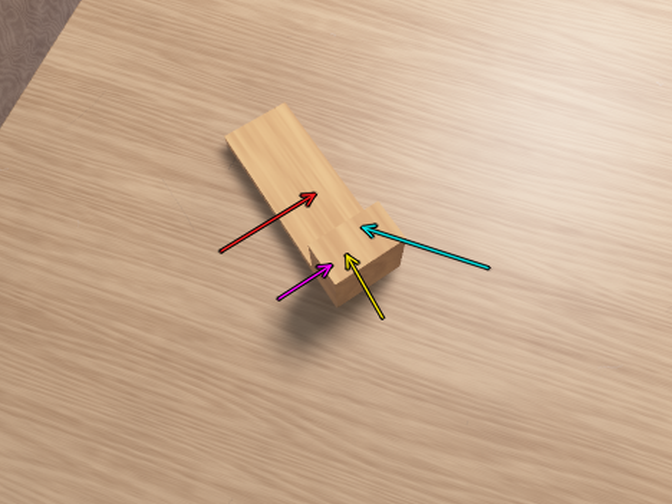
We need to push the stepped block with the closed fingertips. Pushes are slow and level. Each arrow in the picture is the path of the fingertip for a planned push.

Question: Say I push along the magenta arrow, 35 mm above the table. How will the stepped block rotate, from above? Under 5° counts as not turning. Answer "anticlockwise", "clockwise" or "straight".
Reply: anticlockwise
